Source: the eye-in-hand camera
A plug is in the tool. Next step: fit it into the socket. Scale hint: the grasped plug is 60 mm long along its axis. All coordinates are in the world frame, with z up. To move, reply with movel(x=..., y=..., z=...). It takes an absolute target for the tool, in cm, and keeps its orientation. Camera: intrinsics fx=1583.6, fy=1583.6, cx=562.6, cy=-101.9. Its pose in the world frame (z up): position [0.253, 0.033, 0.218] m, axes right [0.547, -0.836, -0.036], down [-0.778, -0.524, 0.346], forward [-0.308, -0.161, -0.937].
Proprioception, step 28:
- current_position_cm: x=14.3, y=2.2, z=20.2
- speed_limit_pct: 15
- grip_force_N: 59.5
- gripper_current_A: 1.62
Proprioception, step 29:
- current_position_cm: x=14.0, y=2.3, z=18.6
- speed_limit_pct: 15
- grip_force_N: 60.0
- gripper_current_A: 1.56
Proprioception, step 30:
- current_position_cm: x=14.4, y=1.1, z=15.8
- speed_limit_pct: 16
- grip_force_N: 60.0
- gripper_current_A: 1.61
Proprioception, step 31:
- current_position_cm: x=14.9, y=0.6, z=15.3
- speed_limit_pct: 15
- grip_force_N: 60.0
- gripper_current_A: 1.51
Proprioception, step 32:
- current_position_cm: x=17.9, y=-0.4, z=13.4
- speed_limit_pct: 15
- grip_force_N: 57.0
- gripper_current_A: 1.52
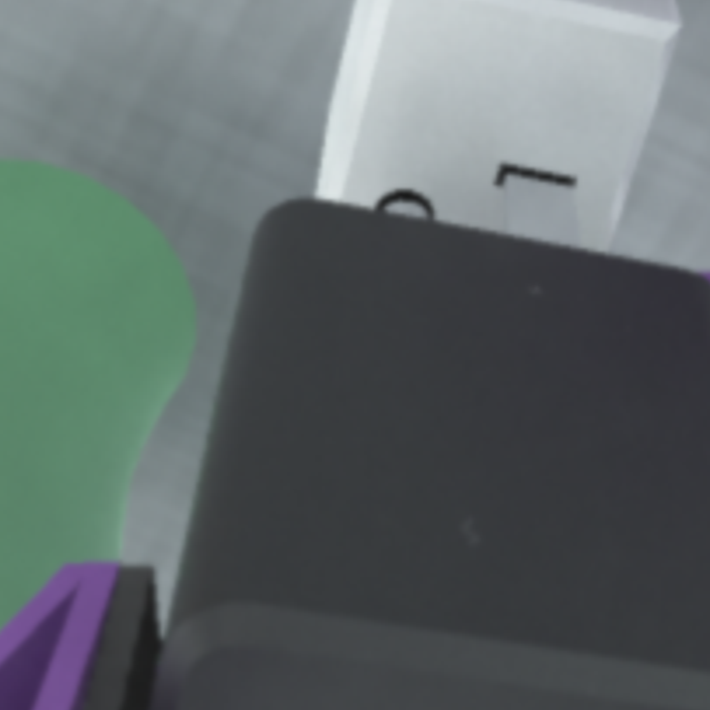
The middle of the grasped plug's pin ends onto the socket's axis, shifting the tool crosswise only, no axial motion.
movel(x=17.8, y=-0.4, z=13.4)

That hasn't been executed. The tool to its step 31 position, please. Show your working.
Now at x=17.9, y=-0.4, z=13.4
Move by x=-3.0, y=1.0, z=1.9
x: 17.9 - 3.0 = 14.9
y: -0.4 + 1.0 = 0.6
z: 13.4 + 1.9 = 15.3
So: movel(x=14.9, y=0.6, z=15.3)

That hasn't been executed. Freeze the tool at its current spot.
movel(x=17.9, y=-0.4, z=13.4)

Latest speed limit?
15%
